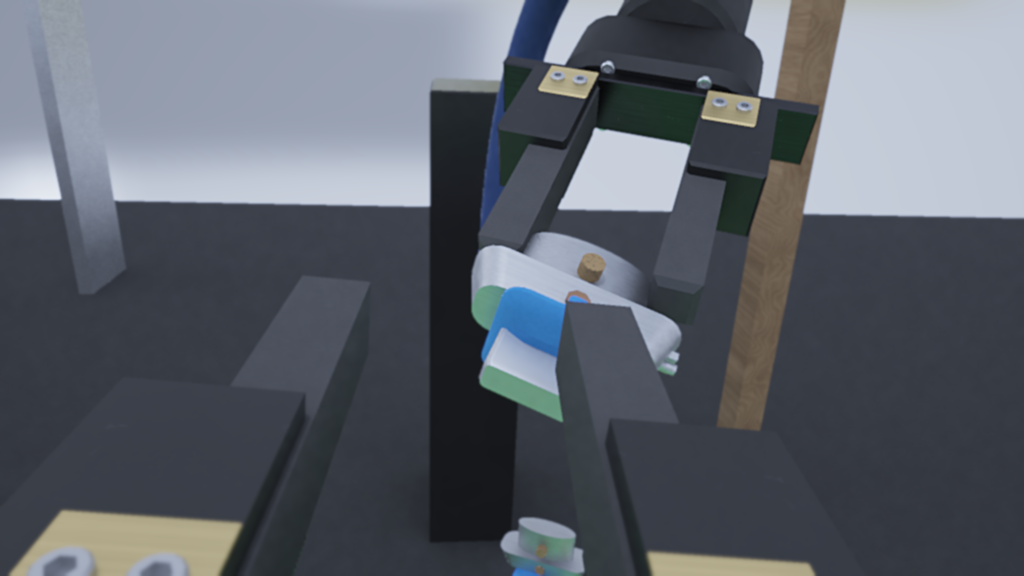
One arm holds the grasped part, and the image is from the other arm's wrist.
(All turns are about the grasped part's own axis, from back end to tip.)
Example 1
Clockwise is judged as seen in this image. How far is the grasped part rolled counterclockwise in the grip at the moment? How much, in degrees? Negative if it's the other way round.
-14.2
